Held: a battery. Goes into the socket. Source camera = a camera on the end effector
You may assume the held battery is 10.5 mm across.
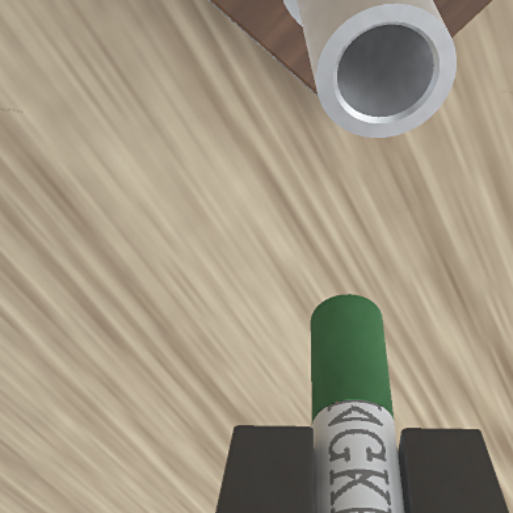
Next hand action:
Tilt the battery's back end 5 degrees to the right and 4 degrees further from the camera, pivoting on its tip. Move the battery 12.4 mm to the right and 35.3 mm nearer to the camera. Then push it straight in.
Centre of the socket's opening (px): x=386, y=74
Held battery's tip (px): x=346, y=320
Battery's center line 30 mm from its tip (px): x=356, y=485
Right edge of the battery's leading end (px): x=380, y=313
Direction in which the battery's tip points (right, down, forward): [0.01, -0.69, 0.73]
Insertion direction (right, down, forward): [-0.09, -0.72, 0.69]

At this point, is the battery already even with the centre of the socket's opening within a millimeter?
Yes
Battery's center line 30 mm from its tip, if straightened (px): x=380, y=492
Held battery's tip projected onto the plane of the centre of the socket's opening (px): x=345, y=317
